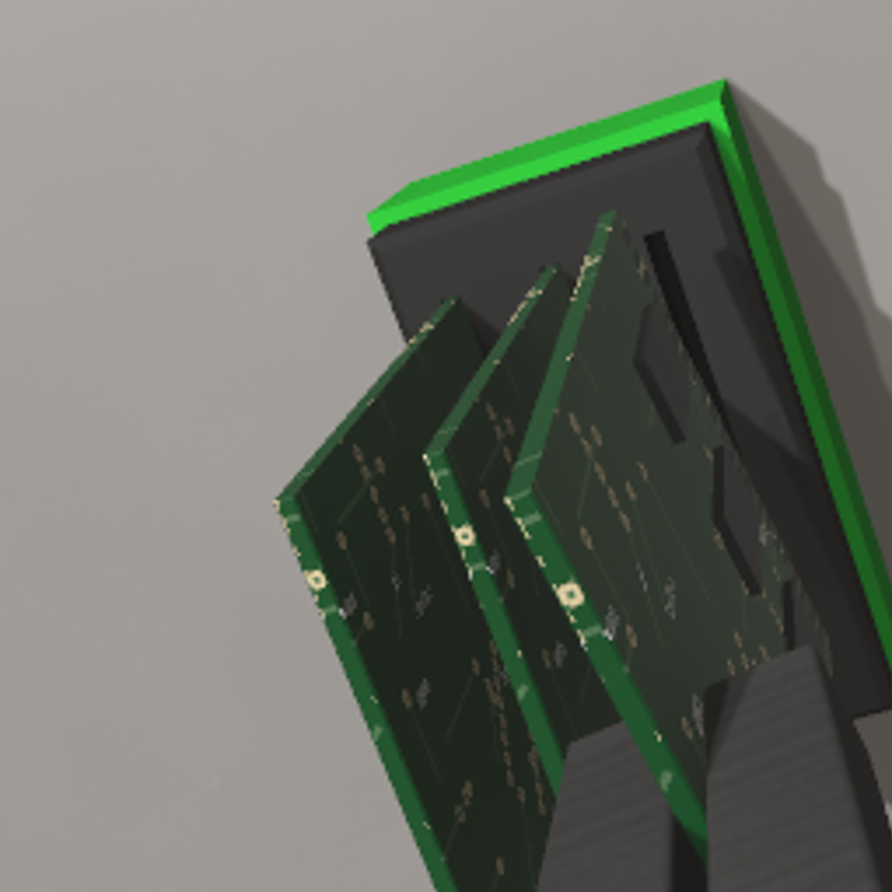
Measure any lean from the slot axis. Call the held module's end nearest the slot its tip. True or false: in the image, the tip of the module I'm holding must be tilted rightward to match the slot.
True

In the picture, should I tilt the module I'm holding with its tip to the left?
No

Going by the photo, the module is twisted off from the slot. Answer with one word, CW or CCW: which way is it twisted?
CCW

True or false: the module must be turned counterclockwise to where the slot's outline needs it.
False

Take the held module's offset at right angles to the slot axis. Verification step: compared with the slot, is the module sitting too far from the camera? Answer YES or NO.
NO

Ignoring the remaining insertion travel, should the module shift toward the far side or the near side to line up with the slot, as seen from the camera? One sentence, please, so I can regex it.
It should shift toward the far side.

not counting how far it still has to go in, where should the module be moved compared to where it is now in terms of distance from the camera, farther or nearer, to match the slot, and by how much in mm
farther, 6.8 mm

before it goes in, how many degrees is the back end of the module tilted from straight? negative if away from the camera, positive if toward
-3°

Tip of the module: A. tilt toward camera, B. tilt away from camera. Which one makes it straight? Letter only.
B

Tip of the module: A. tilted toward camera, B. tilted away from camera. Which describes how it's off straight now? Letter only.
A

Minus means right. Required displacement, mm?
-0.8 mm

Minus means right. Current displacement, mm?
0.8 mm
